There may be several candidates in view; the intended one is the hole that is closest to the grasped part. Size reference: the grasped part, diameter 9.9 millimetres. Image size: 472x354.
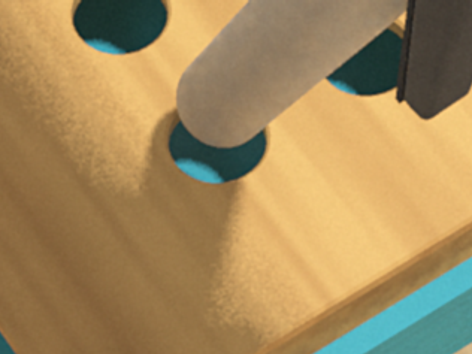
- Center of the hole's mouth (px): [217, 137]
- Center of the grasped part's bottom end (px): [222, 100]
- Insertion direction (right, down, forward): [-0.01, 0.36, 0.93]
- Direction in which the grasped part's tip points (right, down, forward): [-0.26, 0.02, 0.97]
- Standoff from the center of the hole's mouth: 8 mm
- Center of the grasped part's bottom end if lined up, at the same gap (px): [216, 94]
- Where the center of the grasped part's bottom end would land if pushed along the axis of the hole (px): [222, 142]
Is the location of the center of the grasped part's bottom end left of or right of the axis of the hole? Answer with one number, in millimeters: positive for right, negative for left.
1
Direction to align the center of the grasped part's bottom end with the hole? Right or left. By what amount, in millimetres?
Left, 1 mm
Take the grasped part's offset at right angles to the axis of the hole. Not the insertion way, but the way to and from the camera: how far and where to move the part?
1 mm farther from the camera
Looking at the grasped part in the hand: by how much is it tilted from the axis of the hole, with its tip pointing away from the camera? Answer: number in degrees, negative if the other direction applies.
20
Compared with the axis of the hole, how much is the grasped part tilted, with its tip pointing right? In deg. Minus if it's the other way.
-14
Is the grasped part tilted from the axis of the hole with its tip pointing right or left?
Left
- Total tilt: 24°
